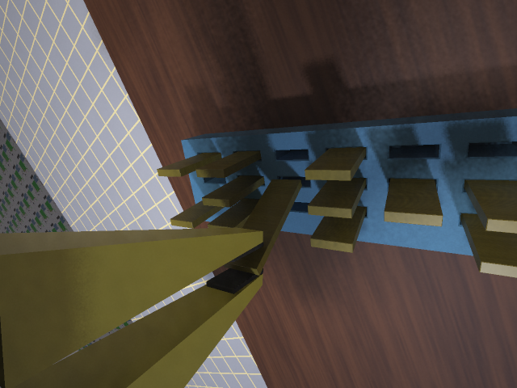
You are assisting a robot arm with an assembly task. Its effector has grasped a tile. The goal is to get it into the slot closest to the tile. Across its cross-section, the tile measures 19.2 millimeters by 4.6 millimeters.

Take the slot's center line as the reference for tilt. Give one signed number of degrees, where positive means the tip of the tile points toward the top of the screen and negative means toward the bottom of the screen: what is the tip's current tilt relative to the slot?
19
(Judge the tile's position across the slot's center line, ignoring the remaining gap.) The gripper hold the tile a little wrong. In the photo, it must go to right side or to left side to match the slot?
Right side
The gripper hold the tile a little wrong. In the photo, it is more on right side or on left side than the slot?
Left side
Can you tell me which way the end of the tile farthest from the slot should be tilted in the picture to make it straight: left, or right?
Left
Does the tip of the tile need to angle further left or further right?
Further right
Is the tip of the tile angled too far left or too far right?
Too far left
